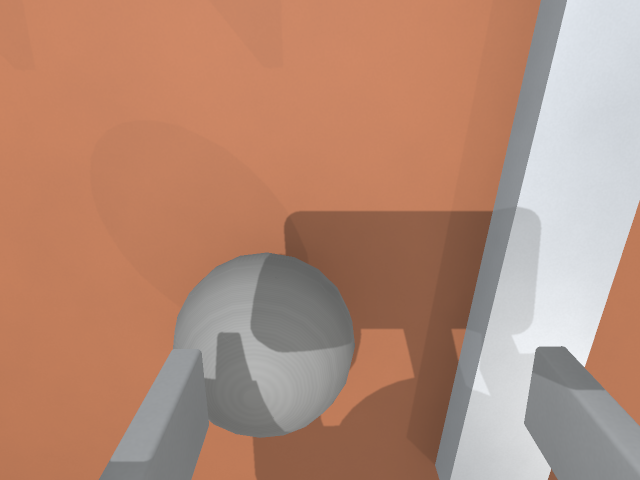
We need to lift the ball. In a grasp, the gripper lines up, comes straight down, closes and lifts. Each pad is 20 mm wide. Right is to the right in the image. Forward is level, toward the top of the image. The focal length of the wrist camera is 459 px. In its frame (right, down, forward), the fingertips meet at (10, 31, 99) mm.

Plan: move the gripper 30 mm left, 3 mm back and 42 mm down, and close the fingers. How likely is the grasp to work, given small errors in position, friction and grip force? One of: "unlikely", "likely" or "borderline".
likely

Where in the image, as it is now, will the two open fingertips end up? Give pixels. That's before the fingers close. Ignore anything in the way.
(140, 309) and (366, 307)

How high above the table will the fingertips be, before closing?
35 mm

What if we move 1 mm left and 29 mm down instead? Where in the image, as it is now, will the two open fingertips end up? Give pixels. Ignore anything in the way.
(227, 320) and (477, 318)

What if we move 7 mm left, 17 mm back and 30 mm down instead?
(212, 371) and (451, 369)

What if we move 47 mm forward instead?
(187, 168) and (562, 164)

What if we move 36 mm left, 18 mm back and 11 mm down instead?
(79, 419) and (354, 418)

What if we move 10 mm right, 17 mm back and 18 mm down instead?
(264, 395) and (524, 394)
